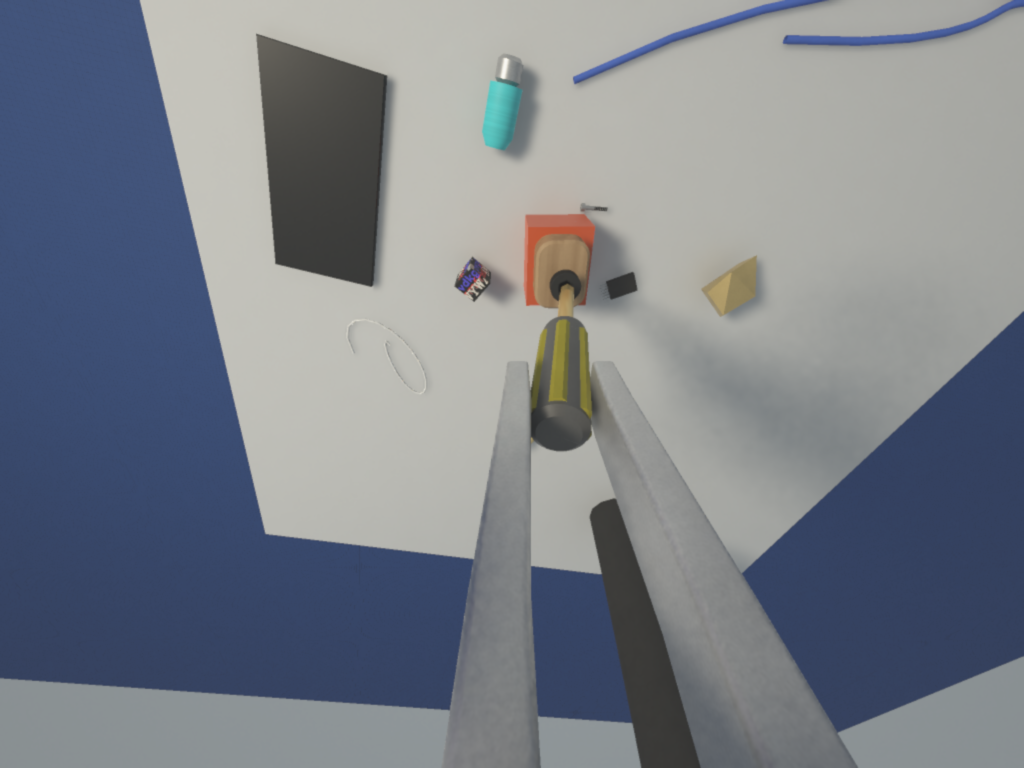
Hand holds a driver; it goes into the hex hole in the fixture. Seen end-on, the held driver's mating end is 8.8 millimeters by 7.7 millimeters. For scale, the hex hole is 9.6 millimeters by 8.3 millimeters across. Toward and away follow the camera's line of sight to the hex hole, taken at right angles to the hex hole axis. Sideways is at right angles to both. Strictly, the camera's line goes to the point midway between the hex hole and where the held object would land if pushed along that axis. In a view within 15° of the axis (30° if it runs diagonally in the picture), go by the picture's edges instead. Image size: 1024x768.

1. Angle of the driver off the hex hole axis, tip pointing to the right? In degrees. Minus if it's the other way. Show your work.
Tip at (567, 290)
50 mm back along its center line: (565, 323)
If it were straight, that would be at (579, 324)
The difference has a component of 13.7 px to the left
At about 1.89 px/mm, that's 13.7 / 1.89 = 7.2 mm
Its back end leans asin(7.2 / 50) = 8° that way, so its tip points to the right
Final answer: 8
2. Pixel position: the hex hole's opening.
(565, 288)
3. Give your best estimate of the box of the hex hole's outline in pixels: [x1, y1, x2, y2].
[559, 281, 572, 294]
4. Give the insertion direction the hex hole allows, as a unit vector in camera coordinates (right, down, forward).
[0.00, -0.57, 0.82]
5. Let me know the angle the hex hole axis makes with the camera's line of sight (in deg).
22 deg
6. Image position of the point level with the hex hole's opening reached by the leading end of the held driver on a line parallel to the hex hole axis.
(565, 287)
